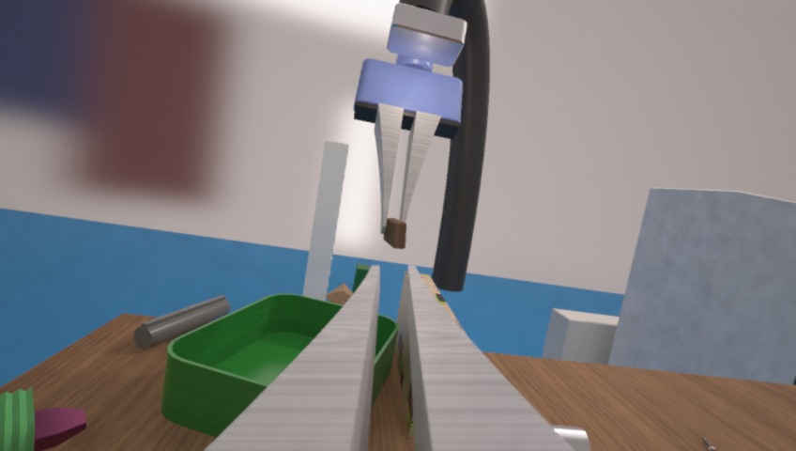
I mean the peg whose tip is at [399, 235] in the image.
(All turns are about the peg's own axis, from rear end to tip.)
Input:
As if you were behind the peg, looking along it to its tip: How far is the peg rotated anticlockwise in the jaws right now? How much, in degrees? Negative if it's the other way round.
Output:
-8
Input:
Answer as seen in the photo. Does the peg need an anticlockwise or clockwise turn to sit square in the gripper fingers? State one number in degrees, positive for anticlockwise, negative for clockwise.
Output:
-8
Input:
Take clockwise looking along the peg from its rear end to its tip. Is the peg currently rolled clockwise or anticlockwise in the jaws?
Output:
clockwise
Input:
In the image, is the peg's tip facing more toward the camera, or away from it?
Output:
toward
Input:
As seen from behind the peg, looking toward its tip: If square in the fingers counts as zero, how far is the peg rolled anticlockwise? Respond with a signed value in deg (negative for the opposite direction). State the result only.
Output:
-8
